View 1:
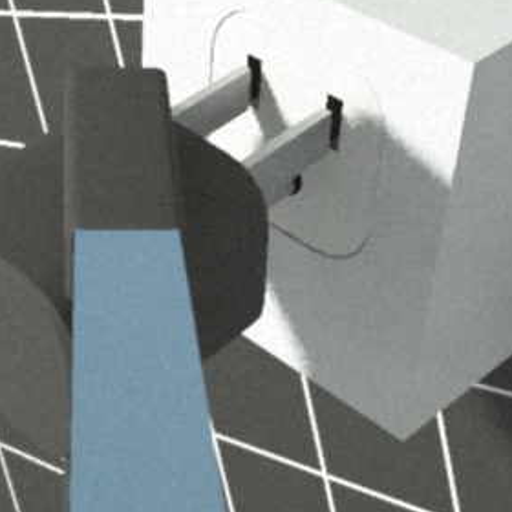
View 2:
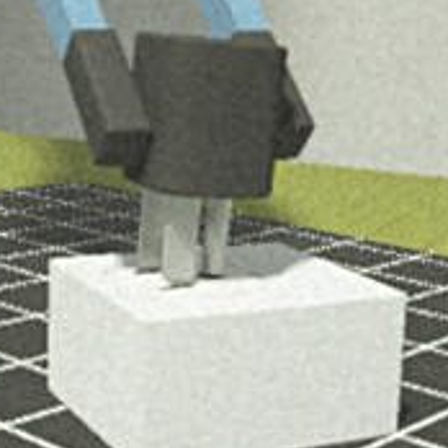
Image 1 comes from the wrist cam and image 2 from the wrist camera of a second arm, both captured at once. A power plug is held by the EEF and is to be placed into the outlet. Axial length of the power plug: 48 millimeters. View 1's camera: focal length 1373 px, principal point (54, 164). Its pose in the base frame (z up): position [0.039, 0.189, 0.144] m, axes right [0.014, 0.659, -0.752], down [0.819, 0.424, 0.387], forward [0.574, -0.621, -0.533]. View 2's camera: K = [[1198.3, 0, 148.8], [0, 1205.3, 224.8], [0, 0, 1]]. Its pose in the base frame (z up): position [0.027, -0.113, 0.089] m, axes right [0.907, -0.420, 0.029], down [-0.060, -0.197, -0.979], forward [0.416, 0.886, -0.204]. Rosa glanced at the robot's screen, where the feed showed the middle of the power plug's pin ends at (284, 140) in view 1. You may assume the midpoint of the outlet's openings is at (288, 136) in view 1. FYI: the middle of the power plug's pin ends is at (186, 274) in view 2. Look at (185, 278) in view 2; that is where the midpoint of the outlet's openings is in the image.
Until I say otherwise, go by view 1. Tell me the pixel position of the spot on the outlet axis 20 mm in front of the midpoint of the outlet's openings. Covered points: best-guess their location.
(175, 200)
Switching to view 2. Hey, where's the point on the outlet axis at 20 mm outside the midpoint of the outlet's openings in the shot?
(188, 181)
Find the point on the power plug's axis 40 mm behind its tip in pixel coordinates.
(207, 77)
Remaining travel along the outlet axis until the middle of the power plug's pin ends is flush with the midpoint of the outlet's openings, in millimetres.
0.7 mm
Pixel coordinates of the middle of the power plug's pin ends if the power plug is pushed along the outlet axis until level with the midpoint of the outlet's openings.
(186, 278)
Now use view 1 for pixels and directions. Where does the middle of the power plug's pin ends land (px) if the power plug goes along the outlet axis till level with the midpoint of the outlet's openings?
(288, 138)
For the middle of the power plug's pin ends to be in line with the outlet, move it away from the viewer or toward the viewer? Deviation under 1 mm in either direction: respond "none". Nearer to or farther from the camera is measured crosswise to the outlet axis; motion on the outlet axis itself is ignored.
none
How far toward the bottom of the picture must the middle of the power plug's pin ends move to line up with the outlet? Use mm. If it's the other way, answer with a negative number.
-0.2
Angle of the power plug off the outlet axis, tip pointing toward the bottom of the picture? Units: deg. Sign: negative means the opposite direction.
-3
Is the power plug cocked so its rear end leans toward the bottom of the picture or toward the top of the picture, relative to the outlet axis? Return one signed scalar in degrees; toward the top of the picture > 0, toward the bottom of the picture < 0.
-3
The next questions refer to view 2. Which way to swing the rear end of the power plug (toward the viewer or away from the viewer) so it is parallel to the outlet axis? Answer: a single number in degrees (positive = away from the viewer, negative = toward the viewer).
-2
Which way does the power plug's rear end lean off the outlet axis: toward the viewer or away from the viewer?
away
